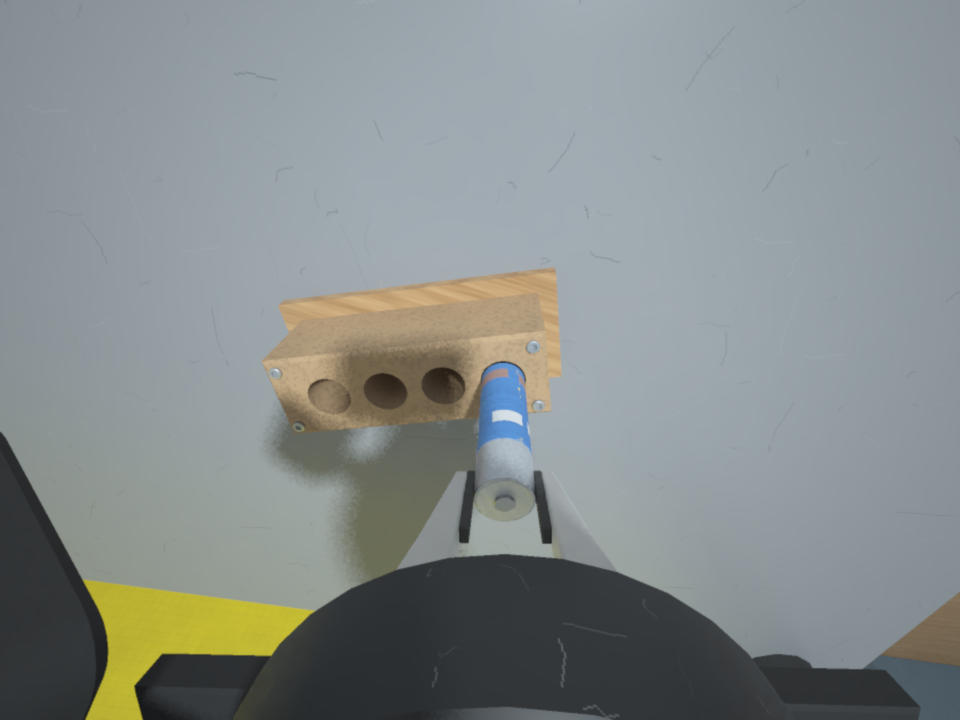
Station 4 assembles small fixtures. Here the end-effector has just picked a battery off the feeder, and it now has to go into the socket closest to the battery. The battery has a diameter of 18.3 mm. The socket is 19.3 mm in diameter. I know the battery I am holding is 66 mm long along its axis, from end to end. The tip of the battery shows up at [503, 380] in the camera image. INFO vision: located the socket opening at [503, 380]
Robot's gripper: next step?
It's lined up and straight, so slide it straight in.
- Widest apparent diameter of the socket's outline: 45 px
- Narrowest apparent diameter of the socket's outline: 38 px
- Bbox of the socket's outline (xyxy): [480, 361, 525, 399]
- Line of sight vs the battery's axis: 33°
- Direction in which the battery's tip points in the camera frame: [0.04, -0.50, 0.87]
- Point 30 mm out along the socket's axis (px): [503, 424]
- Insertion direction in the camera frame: [0.04, -0.50, 0.87]
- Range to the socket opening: 17.9 cm
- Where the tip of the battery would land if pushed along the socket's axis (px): [503, 380]
